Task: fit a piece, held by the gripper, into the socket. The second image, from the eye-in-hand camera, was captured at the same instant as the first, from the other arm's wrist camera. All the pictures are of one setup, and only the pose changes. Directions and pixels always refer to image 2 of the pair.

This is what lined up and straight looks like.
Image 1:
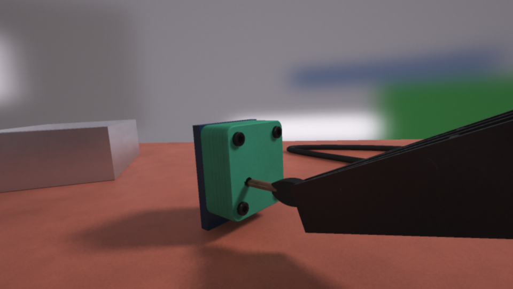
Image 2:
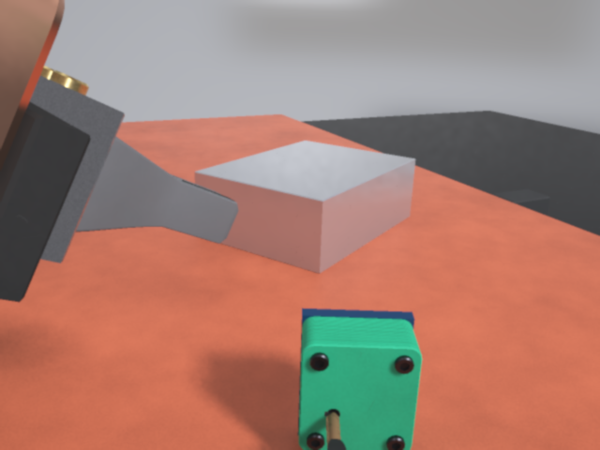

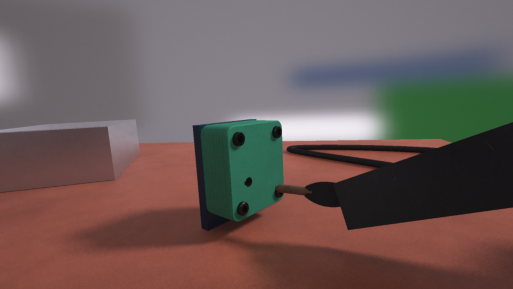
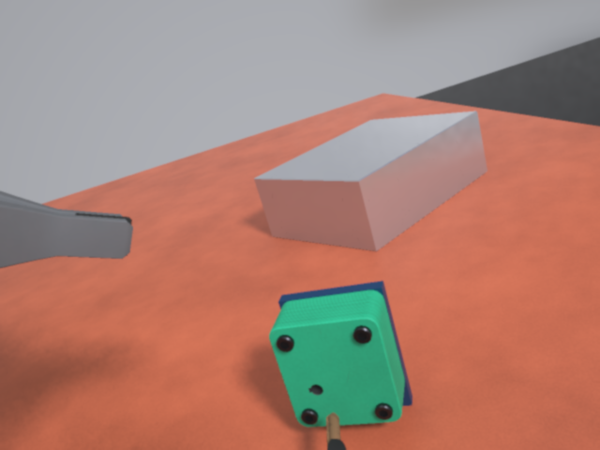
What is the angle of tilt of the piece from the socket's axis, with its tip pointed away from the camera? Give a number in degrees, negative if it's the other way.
5.8
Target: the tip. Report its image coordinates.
[333, 414]
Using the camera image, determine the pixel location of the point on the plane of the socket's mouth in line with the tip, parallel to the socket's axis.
[338, 394]
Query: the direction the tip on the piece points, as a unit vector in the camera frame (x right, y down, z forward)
[0.02, -0.34, 0.94]

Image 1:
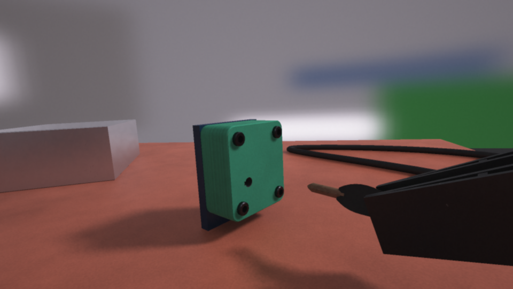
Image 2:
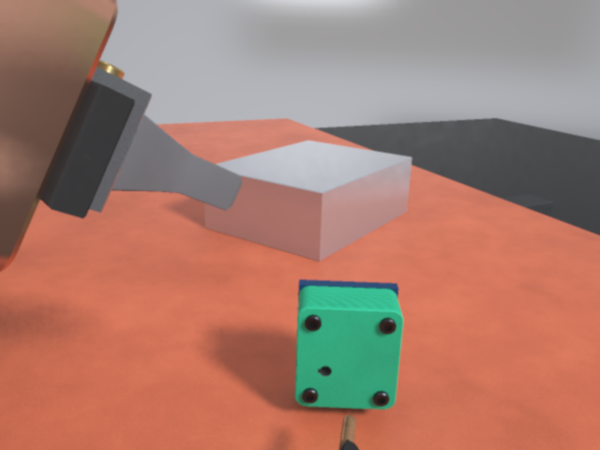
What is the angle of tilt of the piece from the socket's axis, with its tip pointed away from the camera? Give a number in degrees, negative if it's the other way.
0.9
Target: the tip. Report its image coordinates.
[351, 416]
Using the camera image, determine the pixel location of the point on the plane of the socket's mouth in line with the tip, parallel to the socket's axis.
[347, 371]
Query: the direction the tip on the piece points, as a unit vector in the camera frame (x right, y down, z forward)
[0.16, -0.32, 0.93]

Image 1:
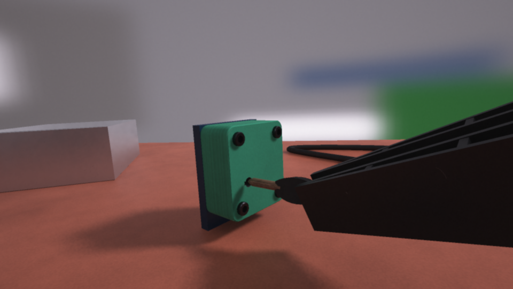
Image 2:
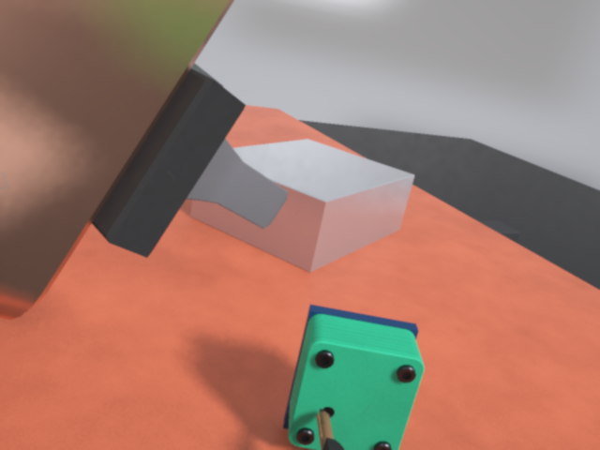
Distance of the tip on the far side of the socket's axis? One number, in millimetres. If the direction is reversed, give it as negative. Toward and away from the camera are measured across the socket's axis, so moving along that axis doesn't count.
-1.6
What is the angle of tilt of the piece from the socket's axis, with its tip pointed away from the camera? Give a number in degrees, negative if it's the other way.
-1.7
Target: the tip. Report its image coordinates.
[323, 412]
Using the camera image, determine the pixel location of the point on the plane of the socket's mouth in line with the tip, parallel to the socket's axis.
[323, 408]
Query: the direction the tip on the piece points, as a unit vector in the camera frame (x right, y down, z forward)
[-0.07, -0.37, 0.93]
